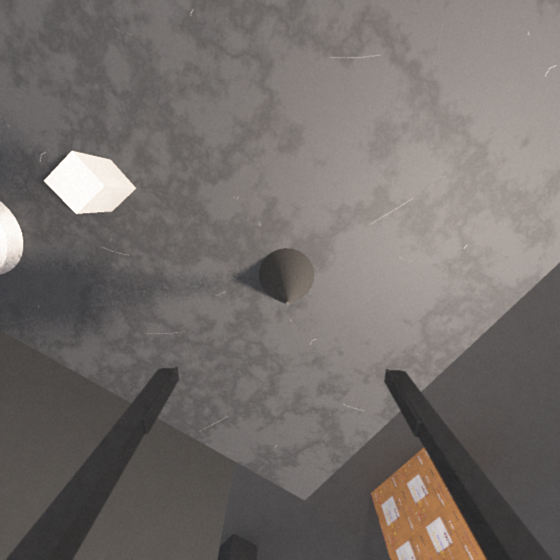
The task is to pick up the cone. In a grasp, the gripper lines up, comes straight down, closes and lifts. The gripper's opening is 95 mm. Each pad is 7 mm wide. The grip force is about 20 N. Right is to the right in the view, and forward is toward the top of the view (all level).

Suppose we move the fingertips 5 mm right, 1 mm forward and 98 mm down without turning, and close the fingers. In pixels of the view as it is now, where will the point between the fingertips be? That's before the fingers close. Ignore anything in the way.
[288, 297]

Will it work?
Yes.

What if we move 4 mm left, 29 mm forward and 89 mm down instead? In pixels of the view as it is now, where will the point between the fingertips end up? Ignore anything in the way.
[276, 266]

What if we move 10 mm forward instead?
[281, 355]

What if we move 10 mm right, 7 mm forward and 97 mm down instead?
[294, 291]

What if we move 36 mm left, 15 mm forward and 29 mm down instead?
[216, 317]
